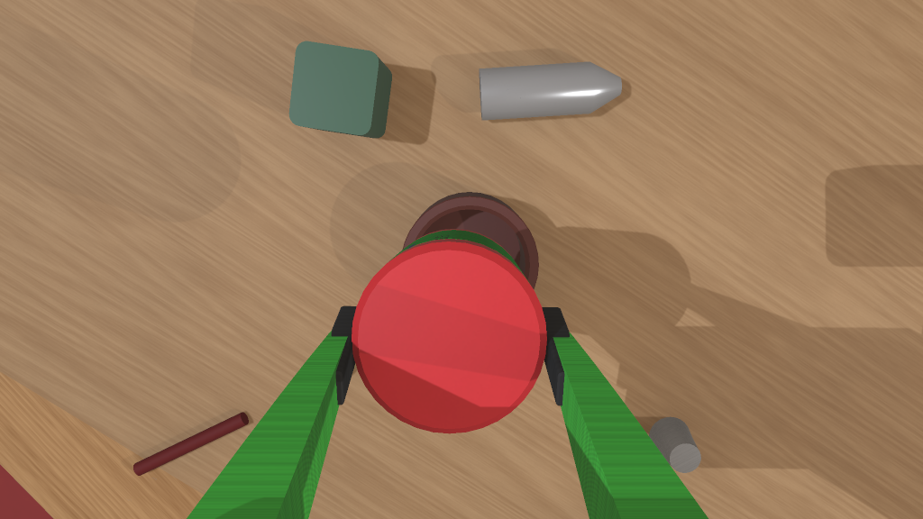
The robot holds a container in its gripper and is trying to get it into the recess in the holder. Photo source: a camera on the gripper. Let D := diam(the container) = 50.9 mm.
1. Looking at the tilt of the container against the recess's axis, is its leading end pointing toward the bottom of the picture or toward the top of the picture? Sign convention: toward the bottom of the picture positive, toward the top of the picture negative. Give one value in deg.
3.2

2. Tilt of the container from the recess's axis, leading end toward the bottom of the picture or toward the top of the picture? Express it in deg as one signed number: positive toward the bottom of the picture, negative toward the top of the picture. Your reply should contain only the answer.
3.2

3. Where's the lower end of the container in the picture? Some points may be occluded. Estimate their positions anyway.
(454, 299)

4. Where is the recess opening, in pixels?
(469, 265)

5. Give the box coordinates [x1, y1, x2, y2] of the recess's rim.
[414, 210, 525, 319]

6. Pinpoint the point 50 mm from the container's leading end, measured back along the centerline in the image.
(450, 329)

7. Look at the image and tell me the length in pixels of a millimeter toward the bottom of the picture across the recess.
2.1

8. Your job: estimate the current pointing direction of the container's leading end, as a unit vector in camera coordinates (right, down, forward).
[0.01, -0.10, 0.99]

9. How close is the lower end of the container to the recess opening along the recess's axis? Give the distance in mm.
Hard to tell when looking along the axis: roughly 70 to 101 mm. A side view would help.

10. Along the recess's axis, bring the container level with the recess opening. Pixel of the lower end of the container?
(457, 264)

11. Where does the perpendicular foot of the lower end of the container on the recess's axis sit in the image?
(470, 300)

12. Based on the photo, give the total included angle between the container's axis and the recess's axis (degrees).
3.2 degrees
